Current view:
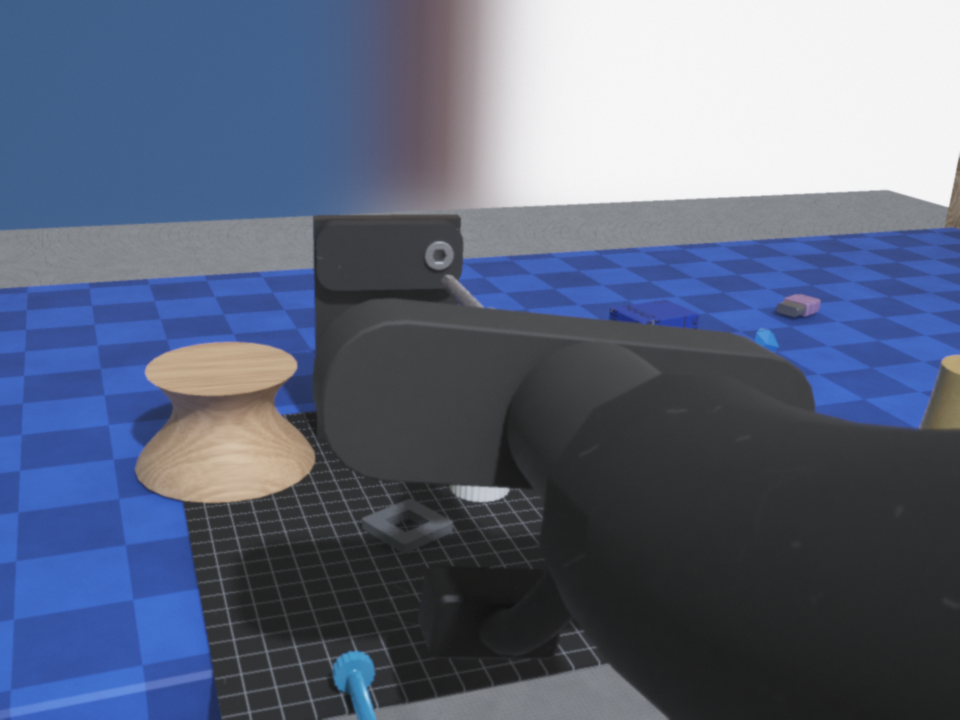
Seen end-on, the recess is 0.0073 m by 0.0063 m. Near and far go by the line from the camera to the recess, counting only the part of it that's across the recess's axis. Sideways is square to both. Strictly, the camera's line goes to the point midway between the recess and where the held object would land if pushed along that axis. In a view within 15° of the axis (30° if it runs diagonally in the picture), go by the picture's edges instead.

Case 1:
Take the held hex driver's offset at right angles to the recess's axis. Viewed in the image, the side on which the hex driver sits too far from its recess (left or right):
Left

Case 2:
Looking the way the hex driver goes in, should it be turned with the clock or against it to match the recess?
Against it

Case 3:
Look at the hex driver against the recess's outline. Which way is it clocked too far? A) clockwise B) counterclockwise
A

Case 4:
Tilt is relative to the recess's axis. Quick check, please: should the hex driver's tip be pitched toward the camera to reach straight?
Yes

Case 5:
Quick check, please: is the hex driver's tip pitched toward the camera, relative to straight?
No

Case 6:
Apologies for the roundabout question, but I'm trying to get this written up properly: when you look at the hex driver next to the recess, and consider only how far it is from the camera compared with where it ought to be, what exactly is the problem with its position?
It's too close to the camera

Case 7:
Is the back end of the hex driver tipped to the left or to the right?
right

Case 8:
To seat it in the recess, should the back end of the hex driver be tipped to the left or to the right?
left

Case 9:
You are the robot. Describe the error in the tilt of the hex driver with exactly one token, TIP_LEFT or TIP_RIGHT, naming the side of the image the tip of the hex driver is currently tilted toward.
TIP_LEFT
